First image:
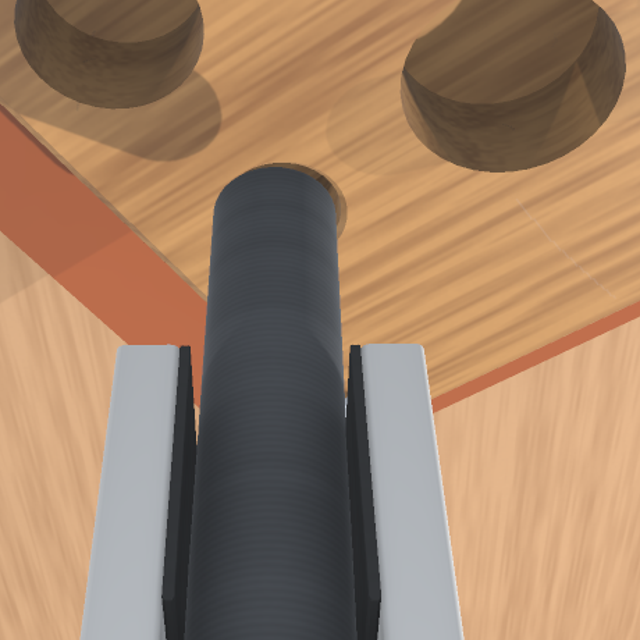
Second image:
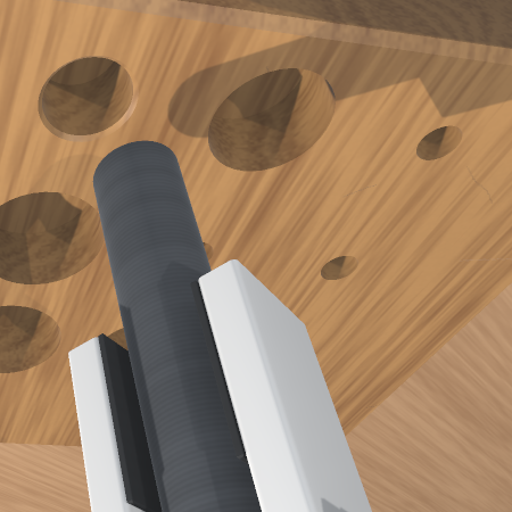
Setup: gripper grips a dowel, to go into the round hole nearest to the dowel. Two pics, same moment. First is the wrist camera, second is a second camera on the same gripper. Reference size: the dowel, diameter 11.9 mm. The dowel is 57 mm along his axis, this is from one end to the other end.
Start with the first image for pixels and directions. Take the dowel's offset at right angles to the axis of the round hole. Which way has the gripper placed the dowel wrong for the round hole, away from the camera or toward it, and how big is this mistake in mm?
Toward the camera, 7.8 mm.
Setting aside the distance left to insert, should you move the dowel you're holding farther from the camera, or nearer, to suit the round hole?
Farther
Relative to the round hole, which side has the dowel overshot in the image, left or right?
Left
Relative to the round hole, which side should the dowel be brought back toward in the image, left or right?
Right
